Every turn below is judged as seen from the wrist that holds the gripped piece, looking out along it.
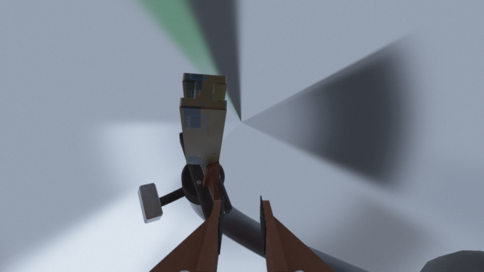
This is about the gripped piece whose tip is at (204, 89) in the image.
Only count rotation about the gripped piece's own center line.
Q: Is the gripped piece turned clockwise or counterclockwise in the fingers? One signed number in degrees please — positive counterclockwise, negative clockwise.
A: 21
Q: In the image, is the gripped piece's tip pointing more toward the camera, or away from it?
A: toward
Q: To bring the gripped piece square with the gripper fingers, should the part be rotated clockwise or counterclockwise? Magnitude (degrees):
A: clockwise, 21 deg
